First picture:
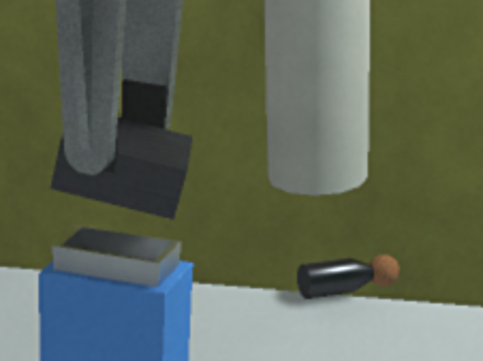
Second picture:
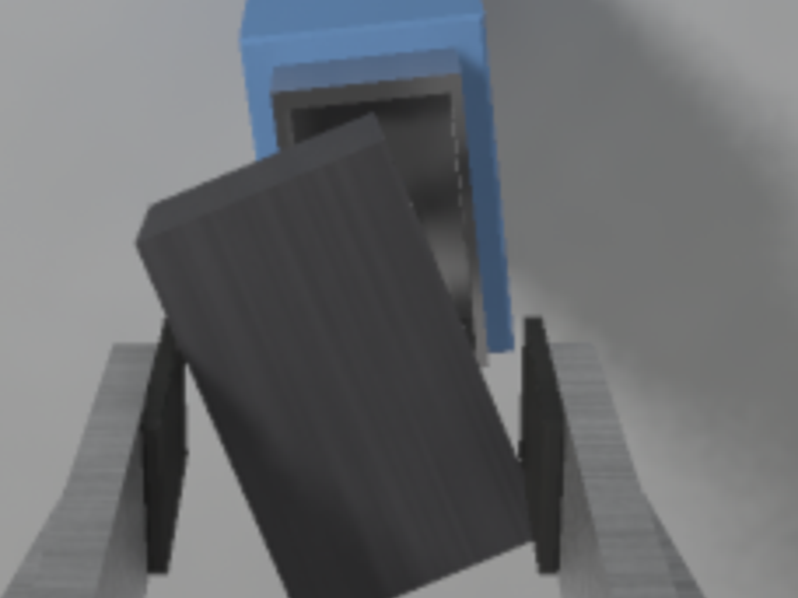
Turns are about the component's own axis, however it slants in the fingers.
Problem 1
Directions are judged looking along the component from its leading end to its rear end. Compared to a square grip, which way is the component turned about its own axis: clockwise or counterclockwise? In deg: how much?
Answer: Clockwise, 22°
